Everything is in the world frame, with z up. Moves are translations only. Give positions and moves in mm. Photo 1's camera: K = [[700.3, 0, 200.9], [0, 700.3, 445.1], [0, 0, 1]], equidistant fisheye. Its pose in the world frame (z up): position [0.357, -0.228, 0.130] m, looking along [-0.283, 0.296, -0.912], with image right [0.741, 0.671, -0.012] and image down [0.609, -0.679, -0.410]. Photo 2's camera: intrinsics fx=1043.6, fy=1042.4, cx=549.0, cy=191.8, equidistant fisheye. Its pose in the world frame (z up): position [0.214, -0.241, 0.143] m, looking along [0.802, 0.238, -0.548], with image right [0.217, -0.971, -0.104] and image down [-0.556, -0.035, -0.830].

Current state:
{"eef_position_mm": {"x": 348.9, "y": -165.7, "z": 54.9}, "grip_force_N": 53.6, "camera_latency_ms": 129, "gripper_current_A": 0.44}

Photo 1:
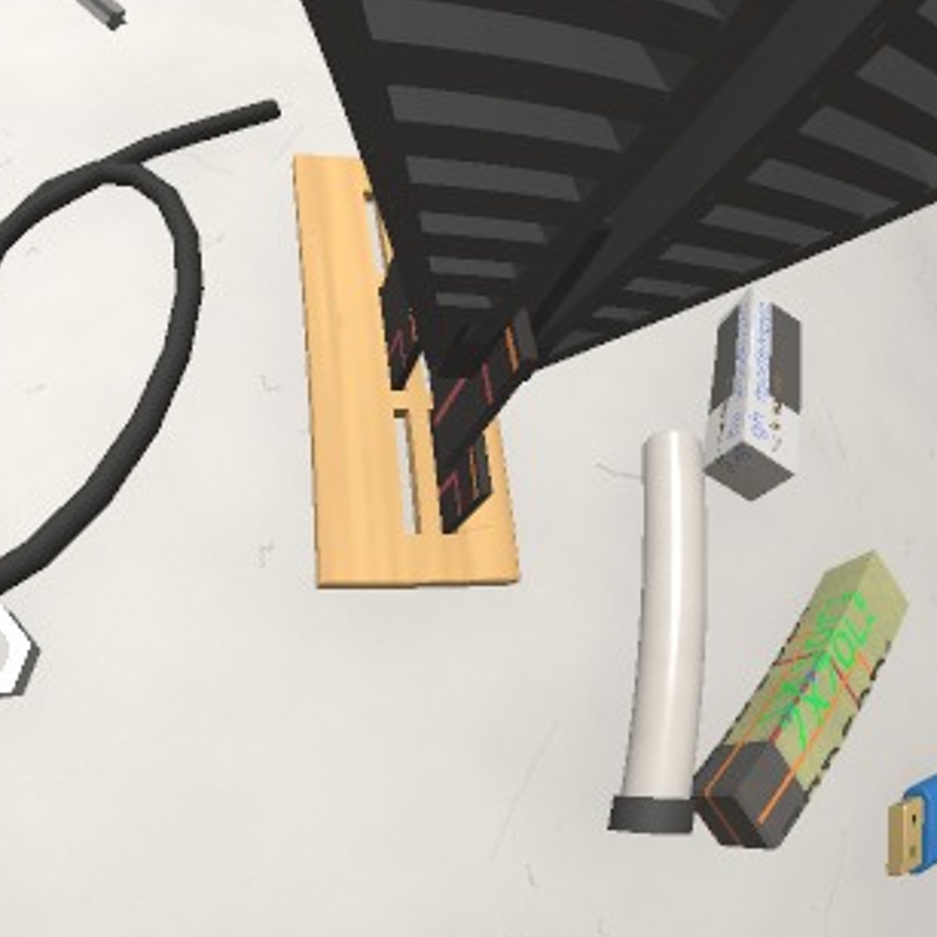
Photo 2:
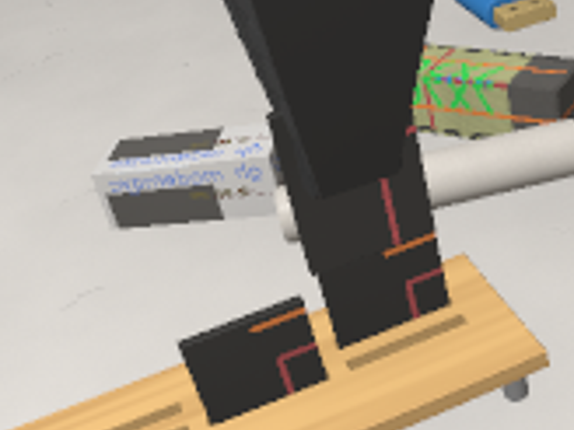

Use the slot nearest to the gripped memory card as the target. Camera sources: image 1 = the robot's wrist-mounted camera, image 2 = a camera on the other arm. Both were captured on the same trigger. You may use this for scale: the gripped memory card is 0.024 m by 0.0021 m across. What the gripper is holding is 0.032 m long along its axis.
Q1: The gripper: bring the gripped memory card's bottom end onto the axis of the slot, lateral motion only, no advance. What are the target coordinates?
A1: {"x": 351.2, "y": -166.7, "z": 54.9}
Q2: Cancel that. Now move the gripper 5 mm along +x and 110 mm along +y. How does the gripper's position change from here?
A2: {"x": 5.0, "y": 110.0, "z": 0.0}
